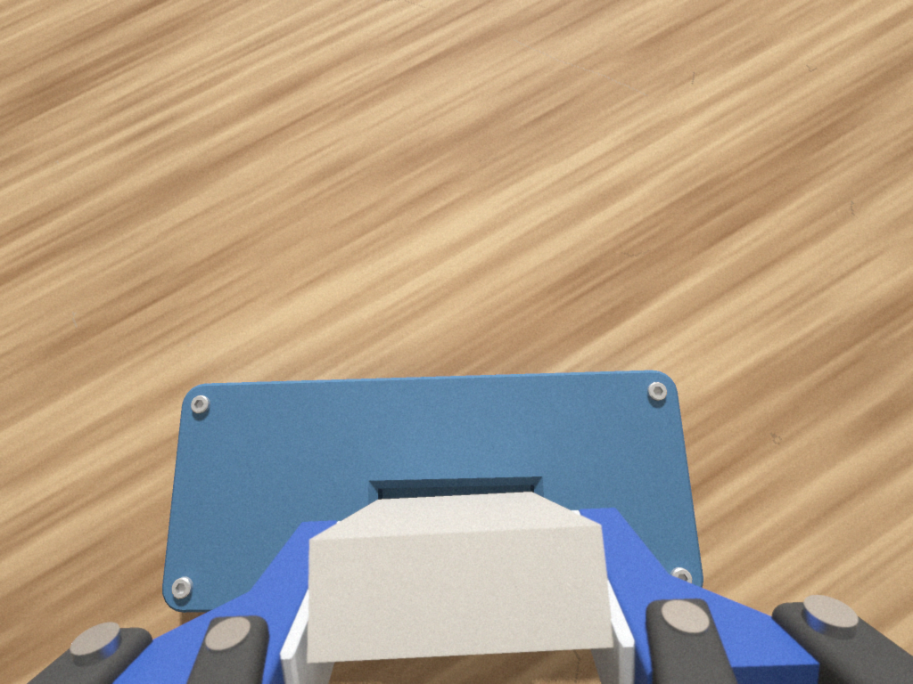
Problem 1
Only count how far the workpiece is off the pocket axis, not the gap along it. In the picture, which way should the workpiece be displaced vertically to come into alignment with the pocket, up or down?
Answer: Up
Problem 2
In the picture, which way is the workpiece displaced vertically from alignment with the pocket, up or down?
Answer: Down
